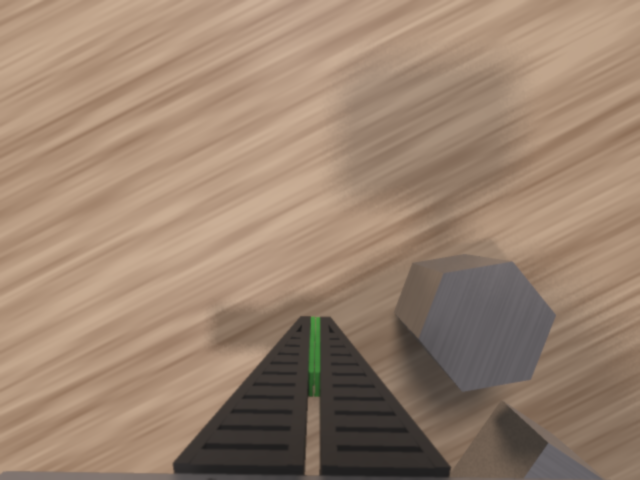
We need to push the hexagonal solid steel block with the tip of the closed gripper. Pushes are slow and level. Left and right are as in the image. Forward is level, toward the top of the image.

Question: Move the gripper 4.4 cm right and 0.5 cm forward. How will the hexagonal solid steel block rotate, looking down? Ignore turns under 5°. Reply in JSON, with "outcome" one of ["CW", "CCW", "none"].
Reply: {"outcome": "none"}

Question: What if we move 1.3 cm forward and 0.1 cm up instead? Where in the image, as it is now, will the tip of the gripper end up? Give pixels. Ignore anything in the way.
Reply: [315, 294]
